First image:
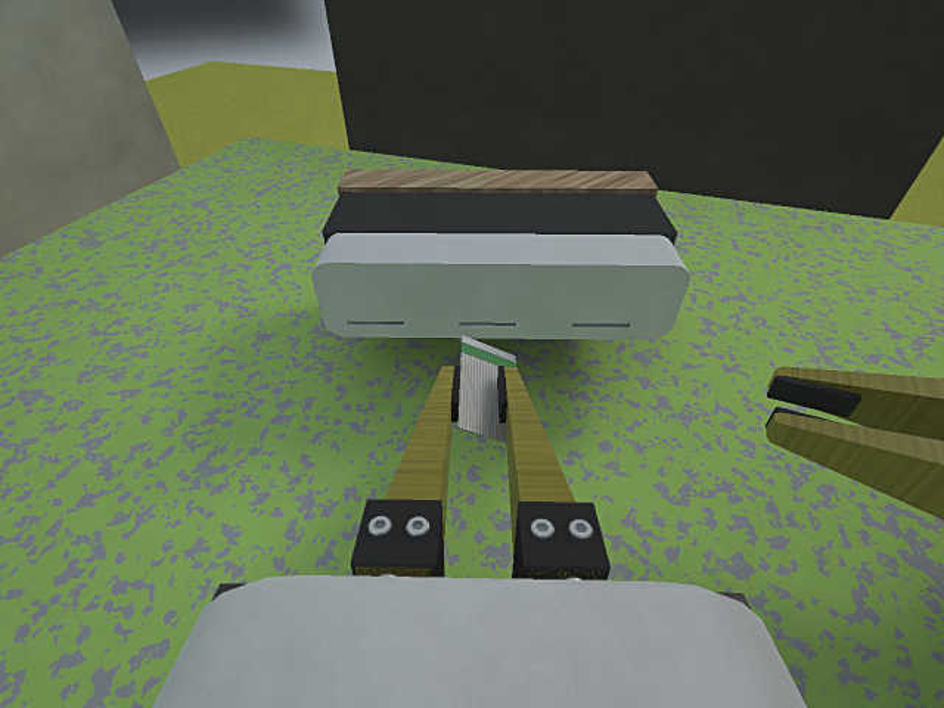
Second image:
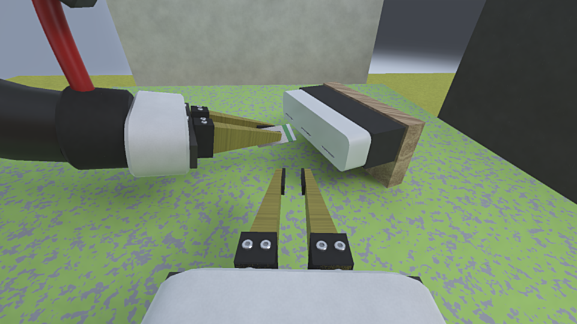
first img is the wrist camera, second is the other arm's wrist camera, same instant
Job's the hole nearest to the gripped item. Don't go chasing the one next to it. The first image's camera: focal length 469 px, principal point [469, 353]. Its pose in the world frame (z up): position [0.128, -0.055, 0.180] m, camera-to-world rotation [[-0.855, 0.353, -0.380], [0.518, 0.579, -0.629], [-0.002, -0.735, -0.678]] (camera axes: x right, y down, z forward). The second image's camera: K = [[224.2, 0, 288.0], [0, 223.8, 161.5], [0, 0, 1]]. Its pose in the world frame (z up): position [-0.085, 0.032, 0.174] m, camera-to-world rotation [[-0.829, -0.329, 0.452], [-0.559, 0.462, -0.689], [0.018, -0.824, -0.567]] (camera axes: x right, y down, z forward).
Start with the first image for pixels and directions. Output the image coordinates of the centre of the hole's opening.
[488, 324]

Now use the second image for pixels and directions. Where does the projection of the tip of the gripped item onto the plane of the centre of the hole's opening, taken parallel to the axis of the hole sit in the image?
[306, 129]

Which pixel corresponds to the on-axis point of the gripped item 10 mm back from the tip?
[284, 133]

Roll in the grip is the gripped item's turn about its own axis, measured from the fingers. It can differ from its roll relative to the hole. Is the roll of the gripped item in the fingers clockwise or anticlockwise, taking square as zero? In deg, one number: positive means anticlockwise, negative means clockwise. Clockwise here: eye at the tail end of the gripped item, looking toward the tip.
-27

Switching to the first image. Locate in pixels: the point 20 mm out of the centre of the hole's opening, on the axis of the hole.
[488, 354]

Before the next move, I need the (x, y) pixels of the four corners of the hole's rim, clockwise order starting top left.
[459, 322], [516, 323], [516, 326], [459, 325]

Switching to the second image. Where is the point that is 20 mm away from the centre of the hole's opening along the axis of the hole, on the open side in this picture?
[291, 134]

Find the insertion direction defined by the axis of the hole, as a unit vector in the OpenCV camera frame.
[0.92, -0.21, 0.34]

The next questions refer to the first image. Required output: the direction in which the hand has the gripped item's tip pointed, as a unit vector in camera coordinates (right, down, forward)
[0.02, -0.68, 0.73]

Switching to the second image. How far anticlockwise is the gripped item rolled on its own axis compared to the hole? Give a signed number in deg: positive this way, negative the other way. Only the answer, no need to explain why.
-27

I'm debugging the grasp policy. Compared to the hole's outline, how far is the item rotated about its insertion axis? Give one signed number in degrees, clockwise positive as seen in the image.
27°

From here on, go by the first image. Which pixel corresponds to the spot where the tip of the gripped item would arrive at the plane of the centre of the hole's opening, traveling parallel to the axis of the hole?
[488, 318]

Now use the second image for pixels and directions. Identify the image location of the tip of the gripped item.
[292, 132]

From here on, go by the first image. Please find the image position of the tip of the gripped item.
[488, 346]

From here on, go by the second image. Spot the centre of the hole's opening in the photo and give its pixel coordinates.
[305, 131]

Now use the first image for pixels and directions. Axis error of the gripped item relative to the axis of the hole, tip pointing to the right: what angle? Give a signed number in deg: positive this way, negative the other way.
0
